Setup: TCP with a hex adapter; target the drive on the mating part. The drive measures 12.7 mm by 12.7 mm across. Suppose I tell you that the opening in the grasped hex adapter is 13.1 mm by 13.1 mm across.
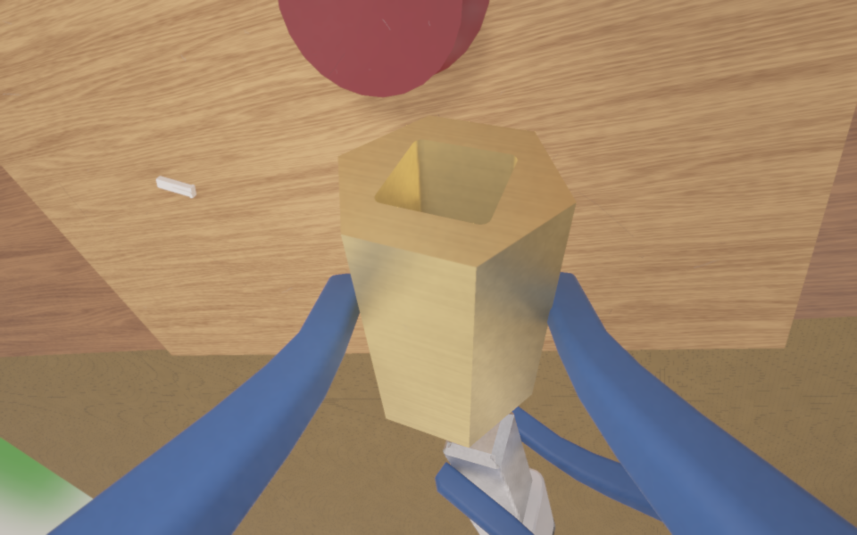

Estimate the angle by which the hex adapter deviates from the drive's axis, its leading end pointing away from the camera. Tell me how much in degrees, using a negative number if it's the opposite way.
4
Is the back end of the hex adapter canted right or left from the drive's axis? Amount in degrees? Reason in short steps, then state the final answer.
Leading end at (451, 370)
30 mm back along its center line: (449, 248)
If it were straight, that would be at (401, 253)
The difference has a component of 45.2 px right
At about 7.63 px/mm, that's 45.2 / 7.63 = 5.9 mm
Its back end leans asin(5.9 / 30) = 11° that way, so its leading end points left
So: 11 degrees right
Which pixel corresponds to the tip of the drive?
(477, 428)
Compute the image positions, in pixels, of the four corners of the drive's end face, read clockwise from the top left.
(461, 401), (507, 411), (494, 459), (446, 445)
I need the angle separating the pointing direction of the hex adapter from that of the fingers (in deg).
67
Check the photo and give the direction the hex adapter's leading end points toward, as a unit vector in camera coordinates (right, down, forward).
[0.05, 0.68, 0.73]
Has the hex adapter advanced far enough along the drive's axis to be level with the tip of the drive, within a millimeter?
No
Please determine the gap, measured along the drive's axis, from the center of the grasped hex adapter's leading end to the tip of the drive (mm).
24.0
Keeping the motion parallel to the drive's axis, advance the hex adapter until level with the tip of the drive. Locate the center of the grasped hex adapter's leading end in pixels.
(476, 428)
